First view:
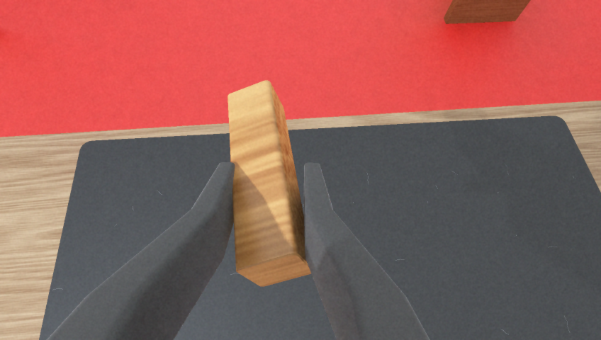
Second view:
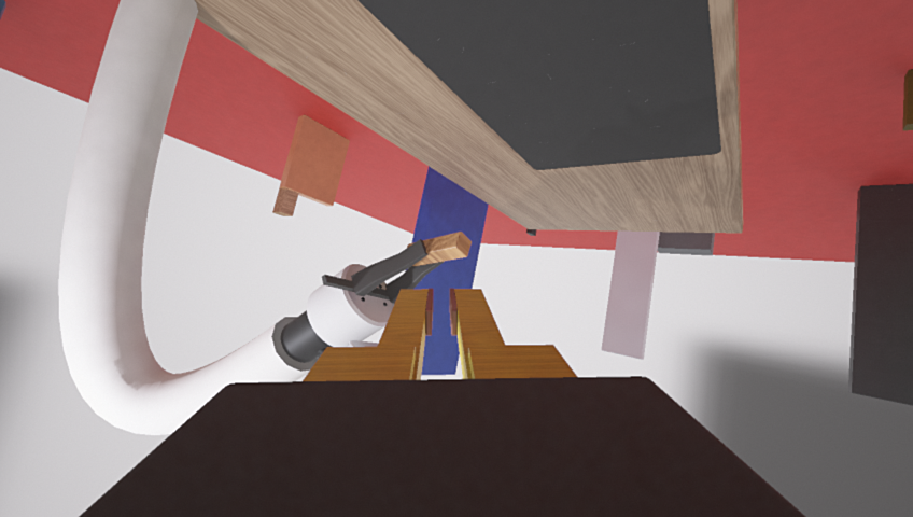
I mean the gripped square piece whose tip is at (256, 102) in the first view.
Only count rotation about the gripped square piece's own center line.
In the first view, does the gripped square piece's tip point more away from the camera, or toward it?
away
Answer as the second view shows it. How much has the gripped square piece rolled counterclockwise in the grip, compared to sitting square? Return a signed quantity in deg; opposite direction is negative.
-19
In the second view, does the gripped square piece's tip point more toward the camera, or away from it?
toward
